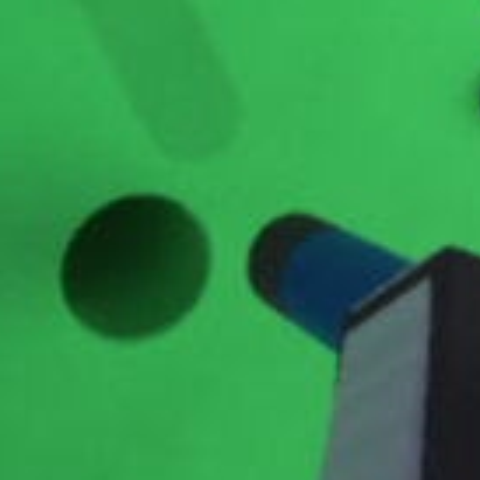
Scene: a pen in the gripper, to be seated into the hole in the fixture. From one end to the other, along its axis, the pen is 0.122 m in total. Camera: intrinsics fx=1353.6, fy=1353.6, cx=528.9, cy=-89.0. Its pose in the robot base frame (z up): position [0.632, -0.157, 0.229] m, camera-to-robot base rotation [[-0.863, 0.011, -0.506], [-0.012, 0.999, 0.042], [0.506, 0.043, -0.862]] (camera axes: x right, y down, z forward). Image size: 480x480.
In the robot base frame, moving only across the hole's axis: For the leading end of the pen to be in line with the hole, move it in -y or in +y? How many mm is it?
2.0 mm +y
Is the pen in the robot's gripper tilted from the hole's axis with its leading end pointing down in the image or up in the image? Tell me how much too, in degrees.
5° down
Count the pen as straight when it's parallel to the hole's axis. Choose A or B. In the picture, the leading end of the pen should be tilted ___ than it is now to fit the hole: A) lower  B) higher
B
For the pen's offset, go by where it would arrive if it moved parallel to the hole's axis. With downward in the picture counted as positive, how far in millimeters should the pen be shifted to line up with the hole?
+1.8 mm
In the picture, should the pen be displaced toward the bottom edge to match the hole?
Yes
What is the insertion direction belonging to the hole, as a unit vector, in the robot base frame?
[0.00, 0.00, -1.00]
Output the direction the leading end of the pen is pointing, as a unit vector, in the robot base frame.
[-0.03, 0.08, -1.00]
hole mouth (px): (136, 267)
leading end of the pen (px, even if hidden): (290, 259)
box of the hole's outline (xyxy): [61, 195, 207, 340]
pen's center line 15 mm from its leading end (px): (339, 287)
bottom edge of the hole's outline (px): (137, 339)
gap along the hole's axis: 11.6 mm
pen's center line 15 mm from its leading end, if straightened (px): (344, 299)
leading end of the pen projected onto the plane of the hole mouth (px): (255, 233)
